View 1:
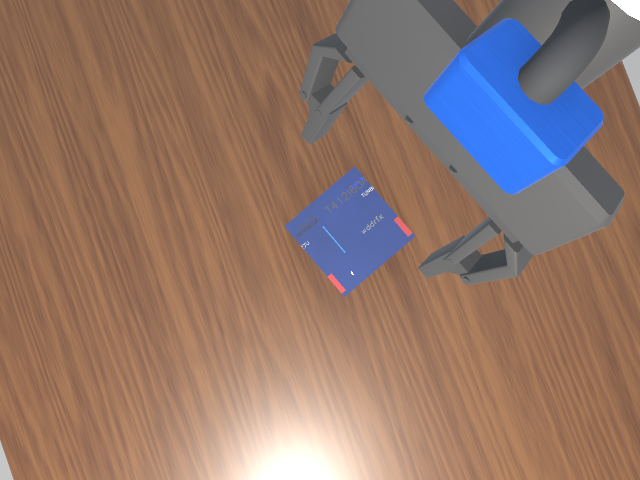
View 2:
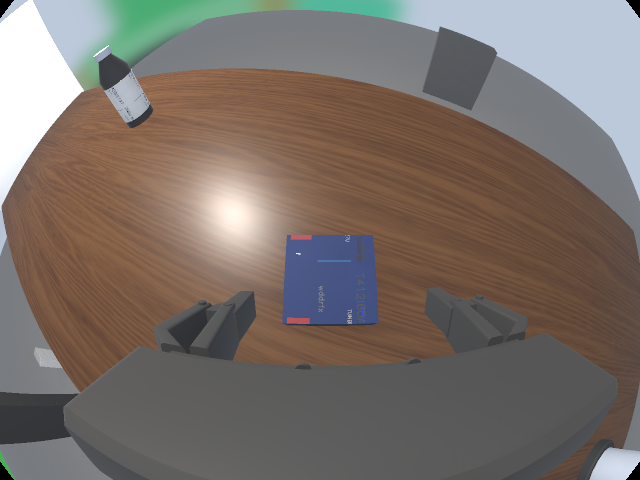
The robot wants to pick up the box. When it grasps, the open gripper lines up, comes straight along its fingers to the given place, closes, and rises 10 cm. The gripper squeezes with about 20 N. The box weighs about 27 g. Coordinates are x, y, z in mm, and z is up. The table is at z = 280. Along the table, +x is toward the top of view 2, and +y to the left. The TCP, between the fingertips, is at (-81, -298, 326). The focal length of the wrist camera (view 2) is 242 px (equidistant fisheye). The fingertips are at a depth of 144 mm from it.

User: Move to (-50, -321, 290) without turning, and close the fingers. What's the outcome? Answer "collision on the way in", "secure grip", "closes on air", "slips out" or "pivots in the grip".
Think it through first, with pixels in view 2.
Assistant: Open fingertips: (298, 273) and (430, 270)
Their height above the table: 10 mm
Way in: a finger hits the box at (283, 292).
Answer: collision on the way in

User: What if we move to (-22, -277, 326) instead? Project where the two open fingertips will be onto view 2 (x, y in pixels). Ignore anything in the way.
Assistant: (234, 222) and (386, 220)

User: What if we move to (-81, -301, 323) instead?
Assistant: (259, 305) and (427, 301)
